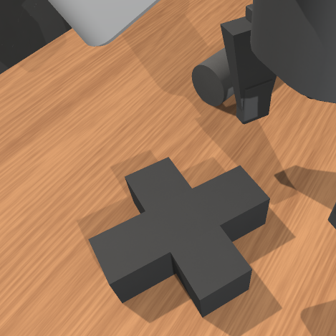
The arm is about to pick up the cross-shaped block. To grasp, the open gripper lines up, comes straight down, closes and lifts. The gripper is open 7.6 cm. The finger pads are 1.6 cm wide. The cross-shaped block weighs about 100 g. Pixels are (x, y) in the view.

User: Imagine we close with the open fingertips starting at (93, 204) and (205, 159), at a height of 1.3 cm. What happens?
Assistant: It's held firmly, and lifts cleanly.
